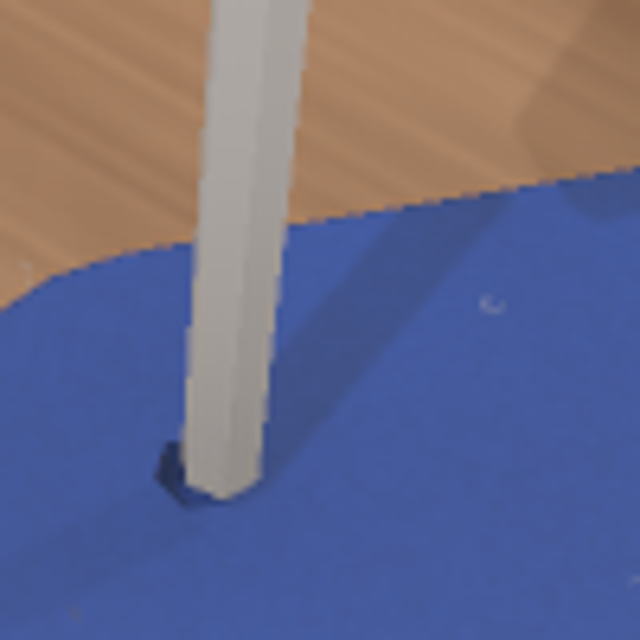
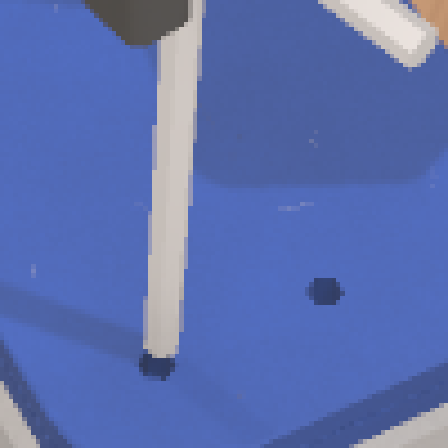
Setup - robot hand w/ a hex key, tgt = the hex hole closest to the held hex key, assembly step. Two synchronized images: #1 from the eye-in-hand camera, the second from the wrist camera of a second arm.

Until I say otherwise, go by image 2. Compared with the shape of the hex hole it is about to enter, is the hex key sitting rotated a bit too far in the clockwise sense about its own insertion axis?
No

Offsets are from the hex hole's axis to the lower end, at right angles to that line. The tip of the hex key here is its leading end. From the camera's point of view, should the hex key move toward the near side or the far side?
Toward the near side.

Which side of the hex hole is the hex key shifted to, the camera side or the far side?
The far side, 1.1 mm.

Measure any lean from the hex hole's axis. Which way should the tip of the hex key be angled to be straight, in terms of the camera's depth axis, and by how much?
Toward the camera, 3°
